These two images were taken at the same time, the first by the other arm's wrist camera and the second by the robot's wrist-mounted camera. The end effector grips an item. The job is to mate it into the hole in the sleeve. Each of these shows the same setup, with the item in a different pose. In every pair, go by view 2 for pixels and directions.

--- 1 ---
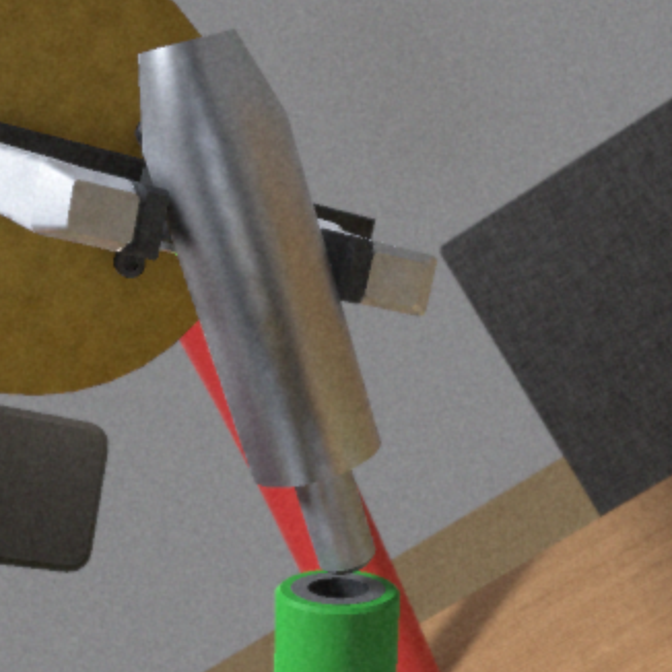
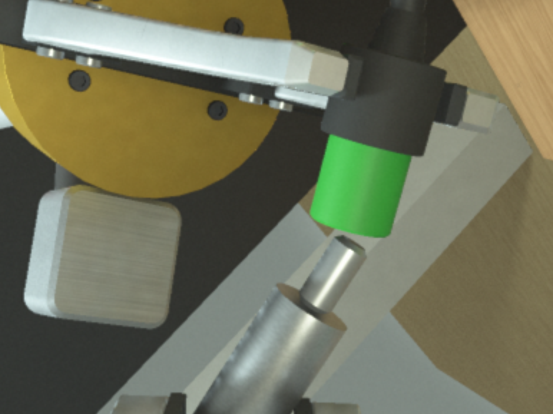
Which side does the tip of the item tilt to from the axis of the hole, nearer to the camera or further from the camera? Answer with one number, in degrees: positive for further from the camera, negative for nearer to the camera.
4.0
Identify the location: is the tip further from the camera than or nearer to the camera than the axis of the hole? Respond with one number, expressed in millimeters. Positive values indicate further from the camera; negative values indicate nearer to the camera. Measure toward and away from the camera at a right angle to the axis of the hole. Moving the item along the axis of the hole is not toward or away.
0
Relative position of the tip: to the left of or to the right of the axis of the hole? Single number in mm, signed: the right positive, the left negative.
1
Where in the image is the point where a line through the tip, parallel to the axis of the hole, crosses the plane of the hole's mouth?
(357, 228)

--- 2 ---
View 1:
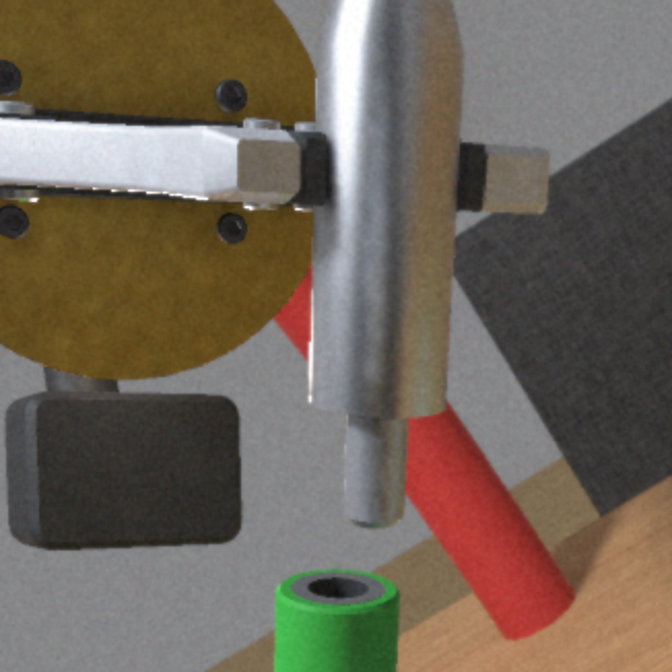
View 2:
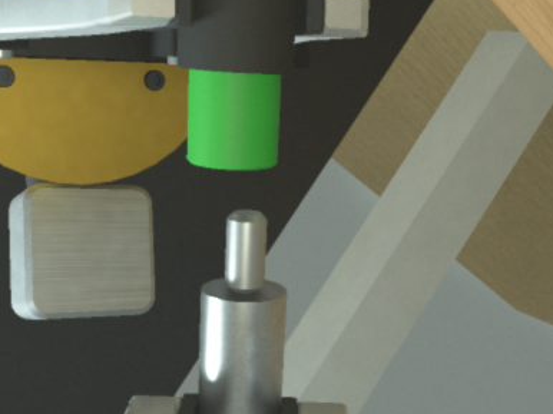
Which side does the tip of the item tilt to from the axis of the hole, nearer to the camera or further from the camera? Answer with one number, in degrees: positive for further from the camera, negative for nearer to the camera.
0.0
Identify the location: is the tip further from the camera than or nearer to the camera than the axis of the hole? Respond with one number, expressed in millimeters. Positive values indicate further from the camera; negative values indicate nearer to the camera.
3
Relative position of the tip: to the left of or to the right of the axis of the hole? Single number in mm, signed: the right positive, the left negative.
2
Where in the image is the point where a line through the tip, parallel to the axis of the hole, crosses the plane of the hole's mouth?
(249, 160)

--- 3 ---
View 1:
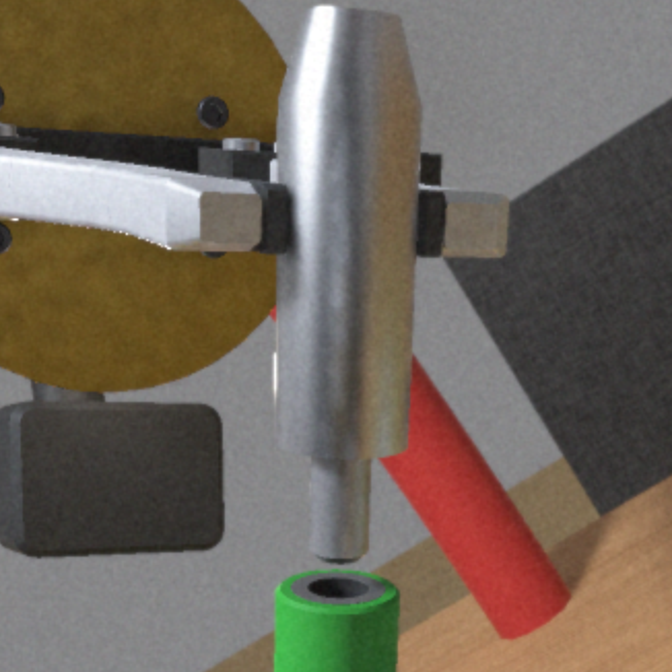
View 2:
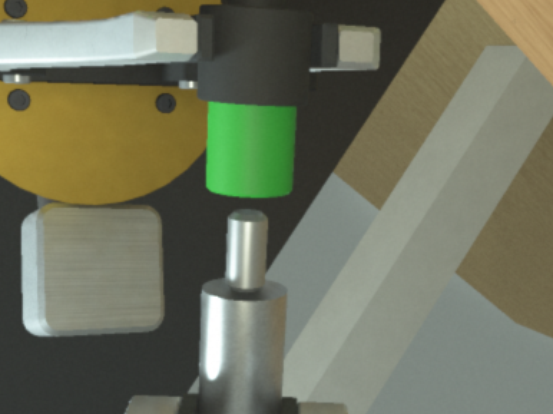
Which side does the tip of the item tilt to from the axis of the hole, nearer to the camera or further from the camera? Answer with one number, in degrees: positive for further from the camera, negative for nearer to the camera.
-0.1
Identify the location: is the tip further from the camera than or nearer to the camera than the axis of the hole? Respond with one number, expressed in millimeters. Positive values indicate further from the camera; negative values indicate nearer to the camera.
0
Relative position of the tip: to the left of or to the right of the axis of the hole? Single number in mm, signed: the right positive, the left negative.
0
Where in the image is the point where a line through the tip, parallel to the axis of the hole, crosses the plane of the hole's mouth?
(249, 190)

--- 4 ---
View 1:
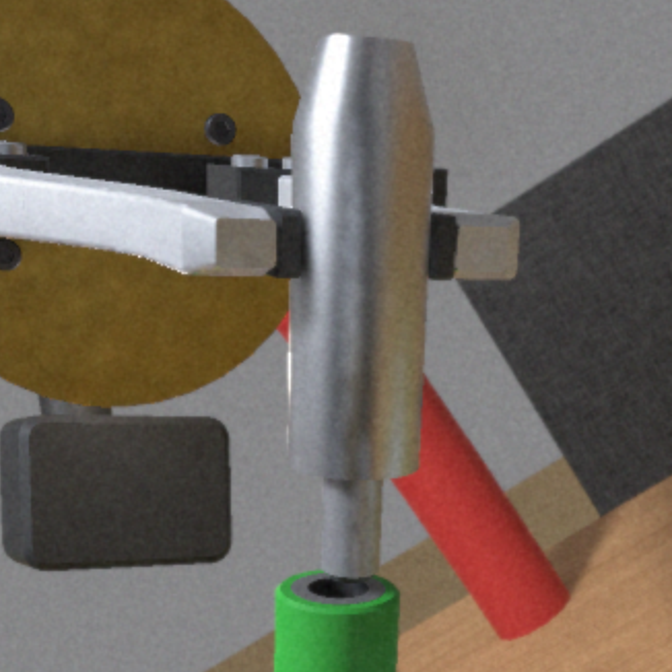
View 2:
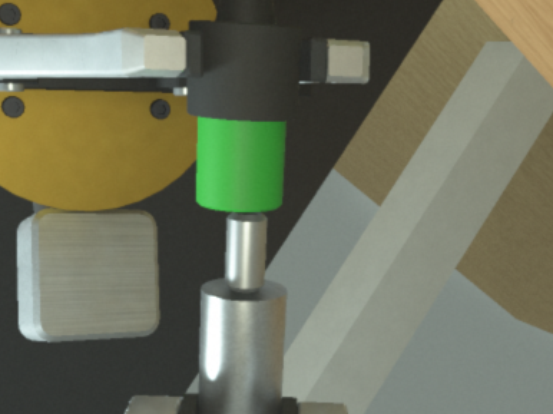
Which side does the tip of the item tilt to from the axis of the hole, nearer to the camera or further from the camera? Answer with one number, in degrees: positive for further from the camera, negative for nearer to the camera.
0.0
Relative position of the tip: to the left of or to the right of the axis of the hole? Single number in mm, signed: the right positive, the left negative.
1
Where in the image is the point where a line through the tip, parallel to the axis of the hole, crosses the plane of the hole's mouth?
(247, 204)

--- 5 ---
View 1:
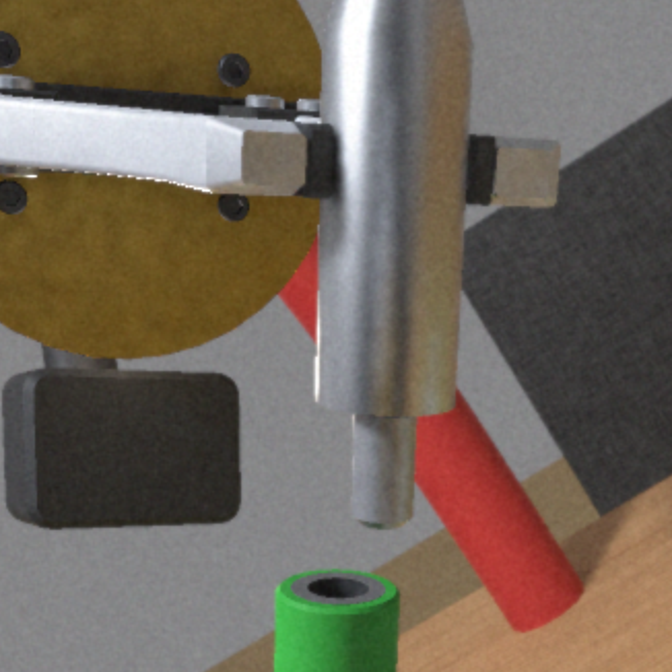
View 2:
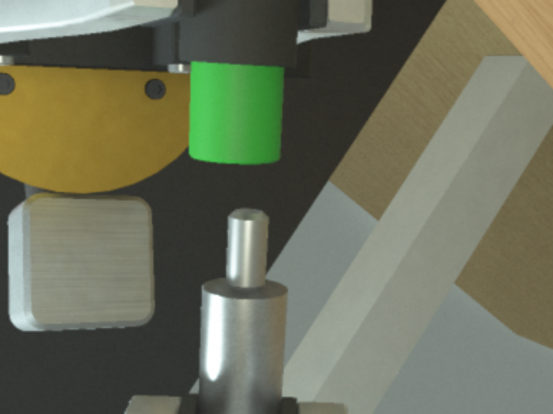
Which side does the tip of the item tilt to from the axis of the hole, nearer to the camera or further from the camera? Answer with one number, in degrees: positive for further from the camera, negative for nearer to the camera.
0.0
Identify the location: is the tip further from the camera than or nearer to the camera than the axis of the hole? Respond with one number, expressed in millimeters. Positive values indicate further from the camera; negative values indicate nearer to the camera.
5
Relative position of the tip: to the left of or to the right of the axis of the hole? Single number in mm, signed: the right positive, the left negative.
2
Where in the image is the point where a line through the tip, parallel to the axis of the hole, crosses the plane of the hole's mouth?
(251, 154)
